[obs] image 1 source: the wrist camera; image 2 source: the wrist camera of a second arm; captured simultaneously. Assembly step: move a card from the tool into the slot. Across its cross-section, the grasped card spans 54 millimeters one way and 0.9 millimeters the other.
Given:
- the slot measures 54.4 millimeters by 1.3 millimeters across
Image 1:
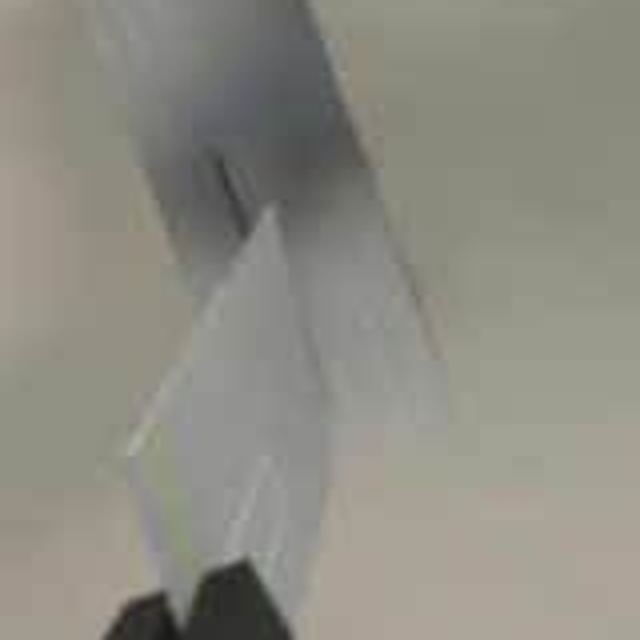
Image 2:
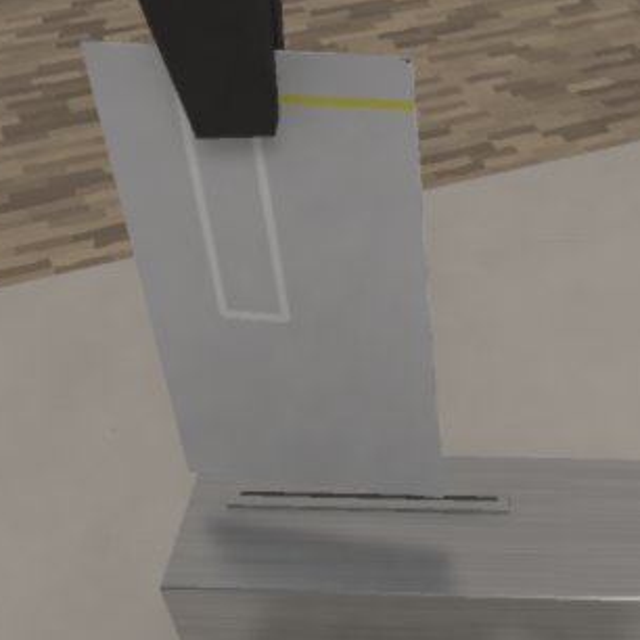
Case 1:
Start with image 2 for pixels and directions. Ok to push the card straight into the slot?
Not yet. Tilt the card's back end 8.5° towards the camera, pivoting on its tip. Roll it 7.9° counterclockwise, as seen from its back end. Shift the card 10.5 mm right and 0.6 mm away from the camera. Then slide it straight in.

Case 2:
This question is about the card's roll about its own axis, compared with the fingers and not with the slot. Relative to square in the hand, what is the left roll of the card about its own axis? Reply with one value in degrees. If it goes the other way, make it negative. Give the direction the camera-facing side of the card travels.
13.0
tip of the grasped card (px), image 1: (303, 344)
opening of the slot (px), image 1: (267, 288)
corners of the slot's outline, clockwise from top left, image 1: (213, 158), (220, 156), (319, 409), (312, 411)
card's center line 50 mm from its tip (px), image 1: (249, 493)
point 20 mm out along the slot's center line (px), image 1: (262, 328)
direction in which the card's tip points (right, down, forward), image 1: [0.14, -0.36, 0.92]
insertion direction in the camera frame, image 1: [0.00, -0.30, 0.95]
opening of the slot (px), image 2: (368, 496)
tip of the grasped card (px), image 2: (314, 484)
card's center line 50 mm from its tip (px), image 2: (277, 260)
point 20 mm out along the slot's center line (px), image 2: (357, 427)
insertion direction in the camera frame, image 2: [0.00, 0.68, 0.73]
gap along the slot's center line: 7.1 mm
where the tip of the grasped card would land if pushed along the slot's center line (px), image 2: (319, 507)
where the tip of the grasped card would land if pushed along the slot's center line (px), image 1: (303, 330)

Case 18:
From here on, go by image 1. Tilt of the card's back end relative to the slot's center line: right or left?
left

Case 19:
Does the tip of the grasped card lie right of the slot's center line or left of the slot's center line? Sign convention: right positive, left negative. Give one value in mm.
7.3
